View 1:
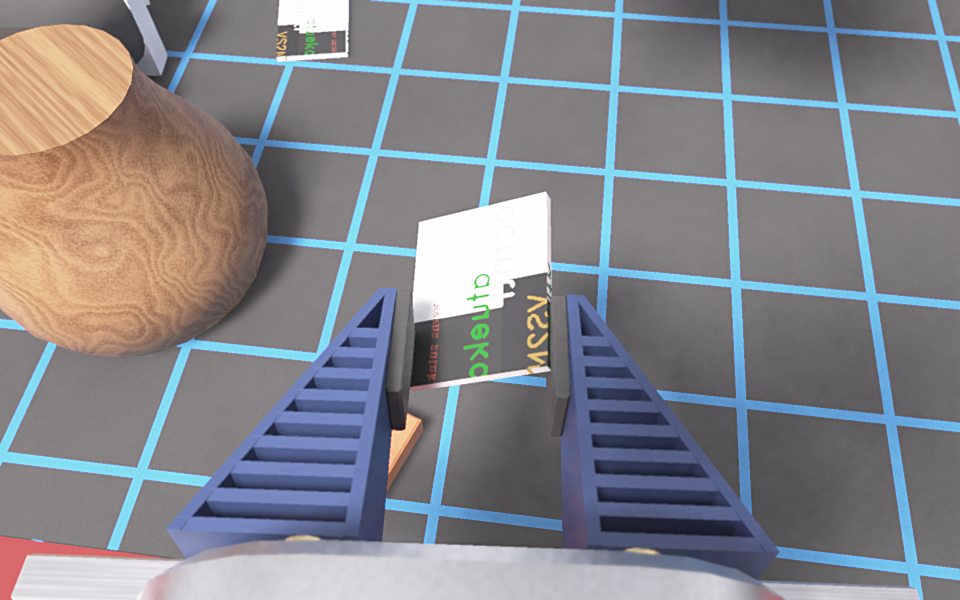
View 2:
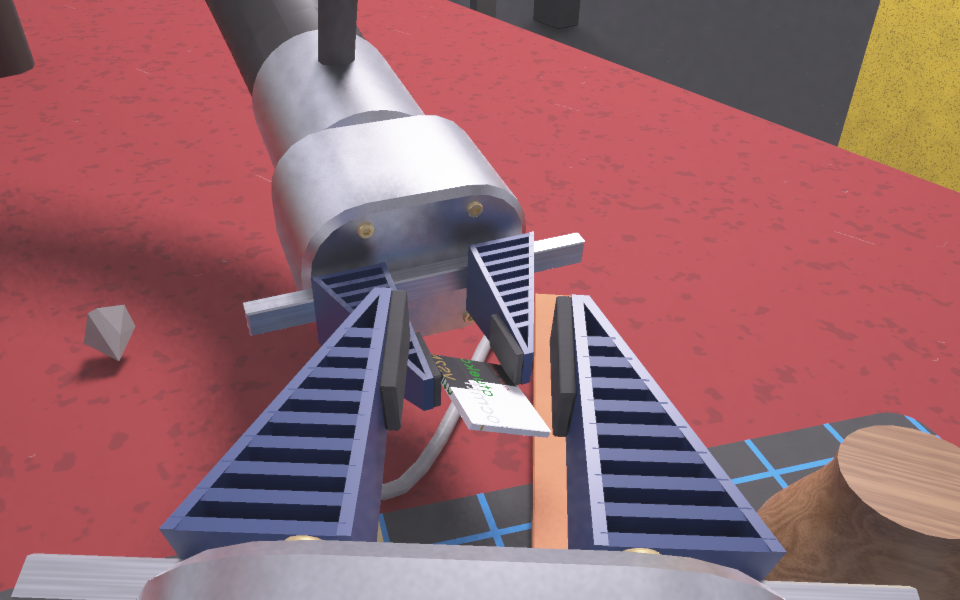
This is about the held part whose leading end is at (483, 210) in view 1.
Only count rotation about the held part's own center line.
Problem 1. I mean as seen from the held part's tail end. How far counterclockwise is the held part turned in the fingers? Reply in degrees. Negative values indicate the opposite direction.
+25
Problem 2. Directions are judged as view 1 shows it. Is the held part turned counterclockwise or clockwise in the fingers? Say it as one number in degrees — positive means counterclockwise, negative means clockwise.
+25
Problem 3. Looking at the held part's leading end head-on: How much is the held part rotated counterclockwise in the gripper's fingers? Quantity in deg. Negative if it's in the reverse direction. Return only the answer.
-25
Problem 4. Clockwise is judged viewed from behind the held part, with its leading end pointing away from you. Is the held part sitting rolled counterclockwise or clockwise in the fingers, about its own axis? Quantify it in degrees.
25 degrees counterclockwise
